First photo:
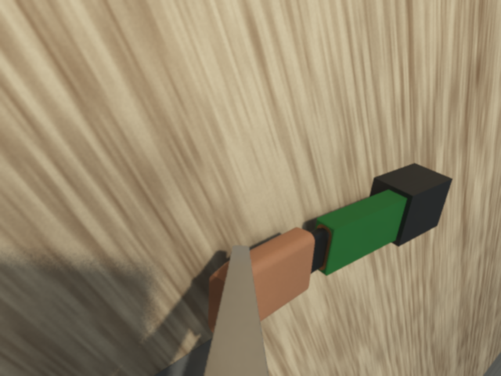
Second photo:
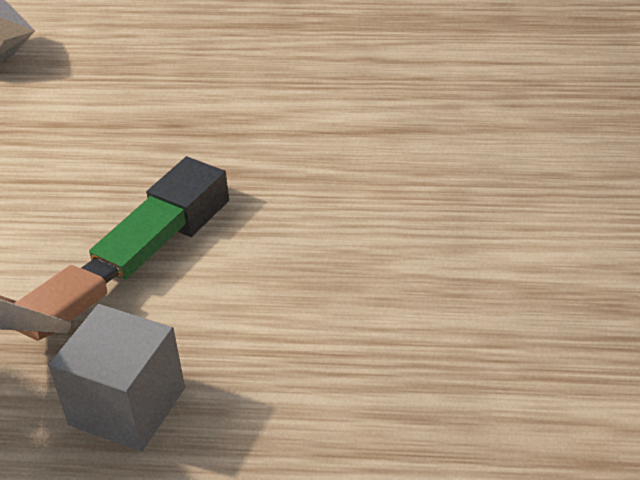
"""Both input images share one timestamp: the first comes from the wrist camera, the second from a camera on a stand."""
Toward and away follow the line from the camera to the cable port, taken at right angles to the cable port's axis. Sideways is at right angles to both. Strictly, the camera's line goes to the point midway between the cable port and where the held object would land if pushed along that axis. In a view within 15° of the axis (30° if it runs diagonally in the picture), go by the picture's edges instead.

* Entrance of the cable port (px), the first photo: (321, 247)
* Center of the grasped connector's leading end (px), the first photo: (319, 247)
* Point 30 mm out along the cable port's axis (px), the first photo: (253, 278)
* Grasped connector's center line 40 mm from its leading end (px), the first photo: (237, 296)
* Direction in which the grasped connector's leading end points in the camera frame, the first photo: [0.68, -0.25, 0.69]
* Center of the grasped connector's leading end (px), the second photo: (106, 266)
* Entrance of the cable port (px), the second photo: (106, 265)
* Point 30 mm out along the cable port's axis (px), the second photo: (58, 310)
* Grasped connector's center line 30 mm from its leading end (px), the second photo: (54, 303)
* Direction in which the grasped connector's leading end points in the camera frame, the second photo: [0.55, -0.48, 0.68]
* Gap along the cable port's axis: 0.5 mm
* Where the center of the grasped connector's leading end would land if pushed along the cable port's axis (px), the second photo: (106, 265)
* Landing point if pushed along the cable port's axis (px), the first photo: (320, 247)

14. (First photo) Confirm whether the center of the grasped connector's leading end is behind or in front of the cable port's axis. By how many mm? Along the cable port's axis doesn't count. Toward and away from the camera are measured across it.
Behind, 0.1 mm

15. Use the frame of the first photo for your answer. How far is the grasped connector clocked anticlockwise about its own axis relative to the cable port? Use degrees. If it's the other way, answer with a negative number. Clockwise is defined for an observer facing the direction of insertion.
4

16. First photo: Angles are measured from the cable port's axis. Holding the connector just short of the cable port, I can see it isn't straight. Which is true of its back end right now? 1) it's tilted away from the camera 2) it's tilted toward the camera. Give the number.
2
